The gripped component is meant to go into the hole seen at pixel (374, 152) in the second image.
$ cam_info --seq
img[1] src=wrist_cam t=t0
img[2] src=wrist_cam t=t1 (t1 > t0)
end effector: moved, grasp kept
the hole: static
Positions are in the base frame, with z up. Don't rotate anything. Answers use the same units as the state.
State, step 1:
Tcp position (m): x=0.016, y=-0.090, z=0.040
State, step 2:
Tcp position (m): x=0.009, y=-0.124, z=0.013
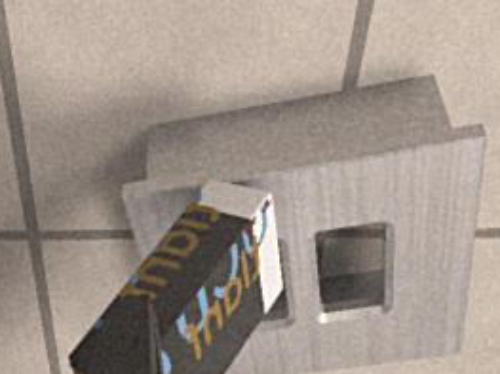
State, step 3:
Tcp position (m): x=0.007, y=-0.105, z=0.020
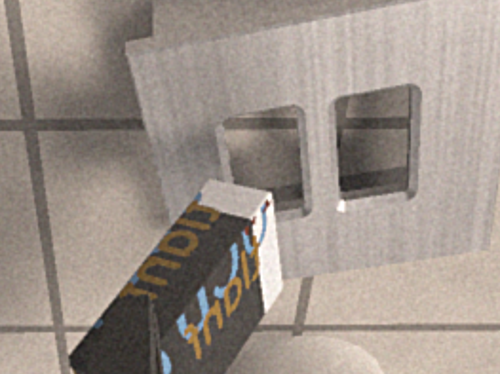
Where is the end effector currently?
x=0.007, y=-0.105, z=0.020
